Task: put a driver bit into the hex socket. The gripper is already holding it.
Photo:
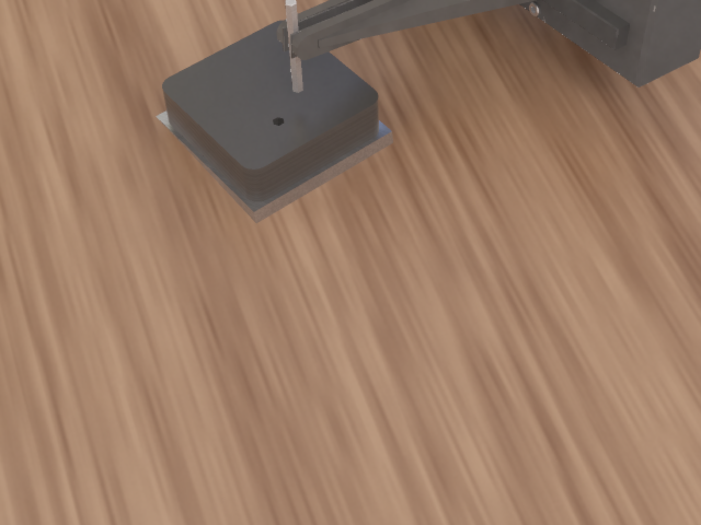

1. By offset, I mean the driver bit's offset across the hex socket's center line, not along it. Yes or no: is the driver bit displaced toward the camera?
No
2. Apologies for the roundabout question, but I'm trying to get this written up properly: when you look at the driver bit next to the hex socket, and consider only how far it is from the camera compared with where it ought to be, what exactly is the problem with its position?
It's too far from the camera
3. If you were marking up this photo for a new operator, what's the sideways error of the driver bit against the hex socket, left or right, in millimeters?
Right, 7.4 mm
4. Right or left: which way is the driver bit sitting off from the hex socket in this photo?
right
